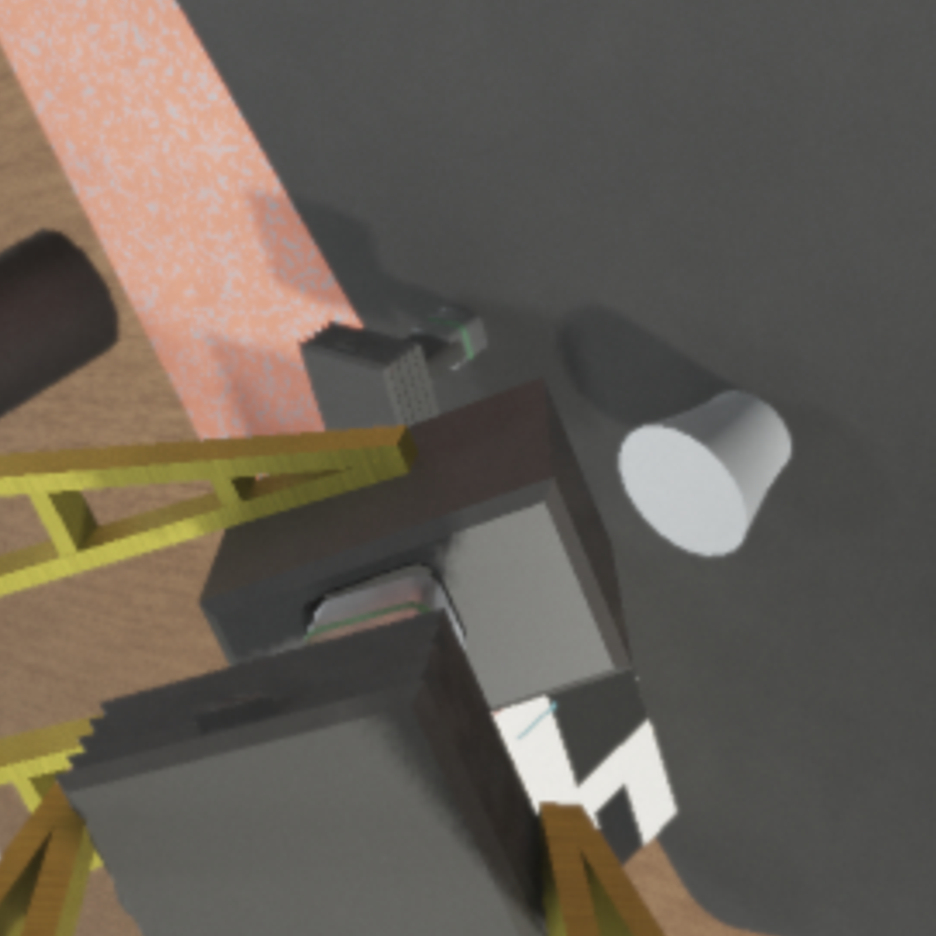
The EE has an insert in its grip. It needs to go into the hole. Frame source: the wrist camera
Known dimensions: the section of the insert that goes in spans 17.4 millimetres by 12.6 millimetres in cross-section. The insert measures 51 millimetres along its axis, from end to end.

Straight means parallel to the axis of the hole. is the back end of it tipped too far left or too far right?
left
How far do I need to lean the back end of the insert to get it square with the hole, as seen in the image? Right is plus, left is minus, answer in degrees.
6°
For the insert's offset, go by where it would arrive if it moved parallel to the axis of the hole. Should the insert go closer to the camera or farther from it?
Farther
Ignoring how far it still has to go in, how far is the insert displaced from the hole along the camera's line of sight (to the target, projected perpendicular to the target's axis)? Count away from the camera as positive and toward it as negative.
-1.4 mm
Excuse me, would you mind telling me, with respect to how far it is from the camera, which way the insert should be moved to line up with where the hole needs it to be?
Farther from the camera
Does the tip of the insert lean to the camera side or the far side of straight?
It leans to the camera side, by 4°.
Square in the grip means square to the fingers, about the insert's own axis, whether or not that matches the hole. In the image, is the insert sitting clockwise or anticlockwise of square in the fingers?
anticlockwise
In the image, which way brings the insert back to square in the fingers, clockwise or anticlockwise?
clockwise
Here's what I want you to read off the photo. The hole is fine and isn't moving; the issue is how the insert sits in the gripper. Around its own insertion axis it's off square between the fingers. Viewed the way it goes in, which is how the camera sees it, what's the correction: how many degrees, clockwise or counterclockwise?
26 degrees clockwise
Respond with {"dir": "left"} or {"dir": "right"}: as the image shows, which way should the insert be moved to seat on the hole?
{"dir": "left"}
